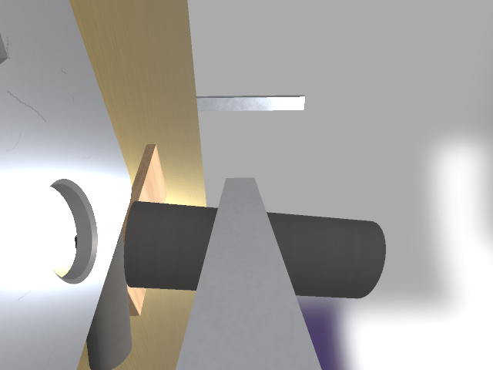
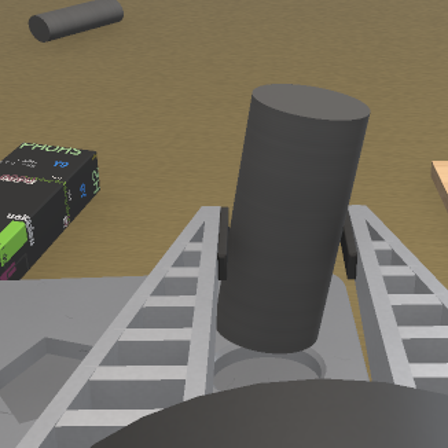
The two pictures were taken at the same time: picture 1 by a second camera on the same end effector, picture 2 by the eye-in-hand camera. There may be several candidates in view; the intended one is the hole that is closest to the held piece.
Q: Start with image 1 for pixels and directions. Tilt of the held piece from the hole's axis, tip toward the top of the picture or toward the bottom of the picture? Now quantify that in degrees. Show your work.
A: Tip at (134, 245)
50 mm back along its center line: (356, 259)
If it were straight, that would be at (369, 240)
The difference has a component of 21.3 px toward the bottom of the picture
At about 4.58 px/mm, that's 21.3 / 4.58 = 4.7 mm
Its back end leans asin(4.7 / 50) = 5° that way, so its tip points toward the top of the picture
Answer: 5° up
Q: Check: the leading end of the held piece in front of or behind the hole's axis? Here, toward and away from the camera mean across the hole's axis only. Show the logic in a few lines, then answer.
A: Image 1: tip at (134, 245), hole at (73, 232)
Image 2: tip at (266, 328), hole at (265, 368)
Let g be the gap along the axis, d the offset away from image 1's camera, and s the offset downward in image 1
s ≈ 2.9 mm
In image 1 it looks 11.3 mm out along the axis: 0.89 g + 0.46 d - 0.01 s = 11.3
In image 2 it looks 0.1 mm across the axis (right is positive): 0.76 d + 0.64 s = 0.1
Solving: g = 13.9 mm, d = -2.3 mm
Answer: In front
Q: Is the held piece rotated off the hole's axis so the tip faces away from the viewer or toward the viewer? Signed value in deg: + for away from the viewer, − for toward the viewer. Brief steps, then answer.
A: If it were straight, the held piece would be seen about 72° from end-on
It's seen about 79° from end-on
Its back end leans 79 - 72 = 7° away from the viewer, so its tip points toward the viewer
Answer: -7
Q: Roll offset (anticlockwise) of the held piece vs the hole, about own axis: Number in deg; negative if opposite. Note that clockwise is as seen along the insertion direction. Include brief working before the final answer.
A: Across its tip, its midline runs from (125, 276) to (141, 218)
Matched to the hole, that would run from (125, 277) to (141, 217)
So it's rolled about 2° clockwise
Answer: -2
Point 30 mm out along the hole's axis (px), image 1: (211, 229)
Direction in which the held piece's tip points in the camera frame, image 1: [-0.99, -0.09, -0.13]
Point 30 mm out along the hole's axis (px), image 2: (266, 252)
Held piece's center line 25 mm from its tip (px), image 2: (286, 224)
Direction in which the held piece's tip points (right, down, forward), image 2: [-0.16, 0.90, 0.40]
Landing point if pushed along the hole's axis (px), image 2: (266, 380)
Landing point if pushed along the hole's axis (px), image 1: (67, 246)
